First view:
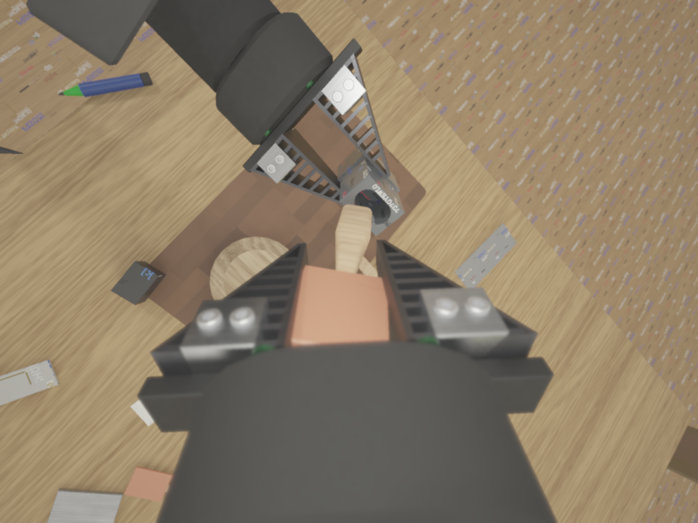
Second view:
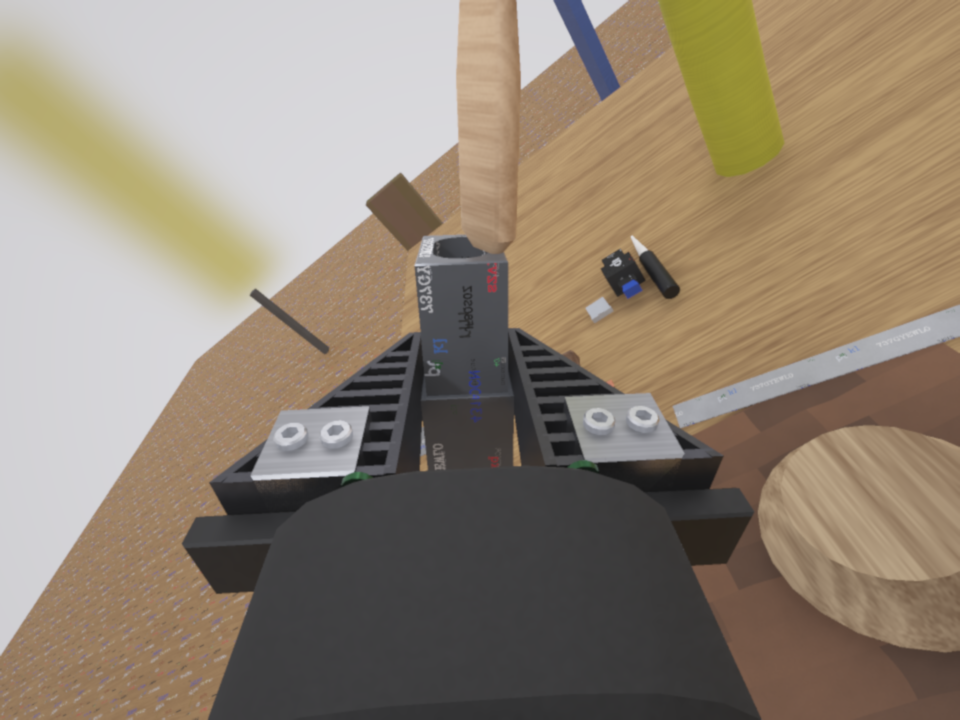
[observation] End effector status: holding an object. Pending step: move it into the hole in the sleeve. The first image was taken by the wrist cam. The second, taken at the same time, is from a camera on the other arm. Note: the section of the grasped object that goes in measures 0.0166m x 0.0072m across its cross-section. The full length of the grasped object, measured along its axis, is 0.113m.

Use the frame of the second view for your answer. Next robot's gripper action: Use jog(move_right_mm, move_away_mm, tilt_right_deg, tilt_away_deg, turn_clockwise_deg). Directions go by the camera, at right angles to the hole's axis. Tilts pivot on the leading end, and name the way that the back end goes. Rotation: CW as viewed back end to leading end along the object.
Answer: jog(-7.1, 5.1, 0, 7, 38)
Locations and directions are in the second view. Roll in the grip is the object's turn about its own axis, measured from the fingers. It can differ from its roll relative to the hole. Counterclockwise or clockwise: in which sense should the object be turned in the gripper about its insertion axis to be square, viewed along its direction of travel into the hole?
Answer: Counterclockwise
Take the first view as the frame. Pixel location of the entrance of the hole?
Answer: [372, 207]
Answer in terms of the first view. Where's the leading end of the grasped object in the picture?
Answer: [357, 209]
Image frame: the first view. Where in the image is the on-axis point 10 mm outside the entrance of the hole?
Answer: [374, 214]
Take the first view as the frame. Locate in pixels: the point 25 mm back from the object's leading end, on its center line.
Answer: [354, 225]
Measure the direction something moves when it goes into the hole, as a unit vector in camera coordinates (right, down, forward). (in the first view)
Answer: [-0.01, -0.54, 0.84]
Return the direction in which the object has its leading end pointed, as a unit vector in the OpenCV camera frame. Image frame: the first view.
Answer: [0.09, -0.46, 0.88]
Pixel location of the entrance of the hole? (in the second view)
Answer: [460, 246]
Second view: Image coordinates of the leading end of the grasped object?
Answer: [488, 247]
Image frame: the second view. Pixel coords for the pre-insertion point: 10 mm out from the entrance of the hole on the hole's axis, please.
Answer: [459, 207]
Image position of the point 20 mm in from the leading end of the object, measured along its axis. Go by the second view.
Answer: [487, 163]
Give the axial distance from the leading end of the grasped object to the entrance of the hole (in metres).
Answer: 0.0007
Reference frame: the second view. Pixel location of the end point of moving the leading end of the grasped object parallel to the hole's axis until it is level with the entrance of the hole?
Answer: [488, 250]
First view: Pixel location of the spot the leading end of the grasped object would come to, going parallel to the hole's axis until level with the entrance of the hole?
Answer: [357, 209]
